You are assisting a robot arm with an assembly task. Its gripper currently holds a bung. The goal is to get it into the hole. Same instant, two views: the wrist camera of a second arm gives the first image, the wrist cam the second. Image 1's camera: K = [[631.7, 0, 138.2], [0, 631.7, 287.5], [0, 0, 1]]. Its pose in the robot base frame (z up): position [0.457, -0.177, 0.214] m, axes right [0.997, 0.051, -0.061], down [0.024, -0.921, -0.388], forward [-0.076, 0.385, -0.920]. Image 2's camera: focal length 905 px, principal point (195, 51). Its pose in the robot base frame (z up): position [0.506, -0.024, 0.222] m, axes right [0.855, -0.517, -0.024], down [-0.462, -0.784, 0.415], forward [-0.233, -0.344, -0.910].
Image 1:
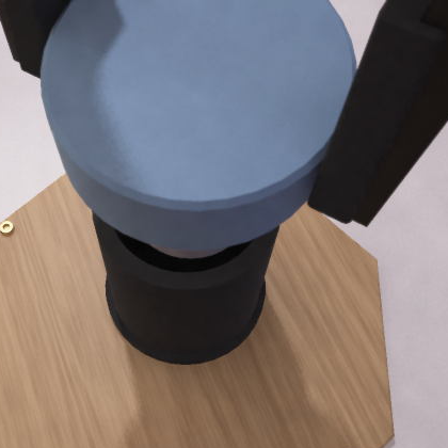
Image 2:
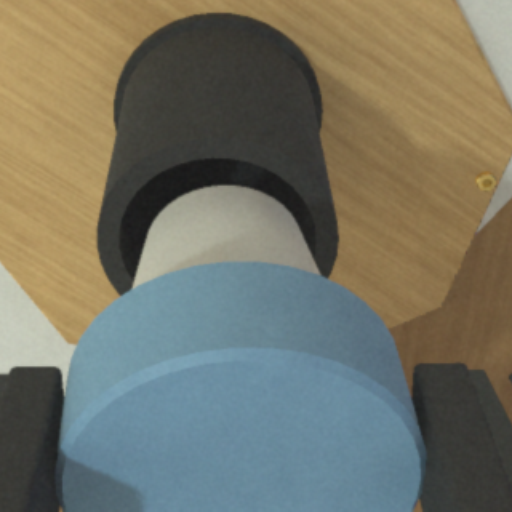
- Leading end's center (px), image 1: (190, 201)
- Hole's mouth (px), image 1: (186, 202)
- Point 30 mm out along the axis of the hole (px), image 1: (187, 114)
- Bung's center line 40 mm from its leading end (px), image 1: (195, 88)
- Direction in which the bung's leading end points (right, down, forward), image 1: [0.06, 0.32, 0.95]
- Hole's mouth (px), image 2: (217, 242)
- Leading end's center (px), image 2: (223, 248)
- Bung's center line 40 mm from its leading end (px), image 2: (238, 448)
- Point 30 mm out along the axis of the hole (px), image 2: (216, 370)
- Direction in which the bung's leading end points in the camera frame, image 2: [-0.02, -0.47, 0.88]
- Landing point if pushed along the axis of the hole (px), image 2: (223, 243)
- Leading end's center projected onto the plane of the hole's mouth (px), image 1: (190, 204)

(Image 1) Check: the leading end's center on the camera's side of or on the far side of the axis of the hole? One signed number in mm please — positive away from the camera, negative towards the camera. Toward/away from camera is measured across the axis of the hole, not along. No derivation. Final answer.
-0.7

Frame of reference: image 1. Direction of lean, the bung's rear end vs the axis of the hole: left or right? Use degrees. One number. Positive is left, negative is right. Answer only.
0

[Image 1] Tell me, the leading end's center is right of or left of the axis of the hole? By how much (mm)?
Right, 0.9 mm

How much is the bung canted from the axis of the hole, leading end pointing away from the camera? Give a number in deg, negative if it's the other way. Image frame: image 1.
4
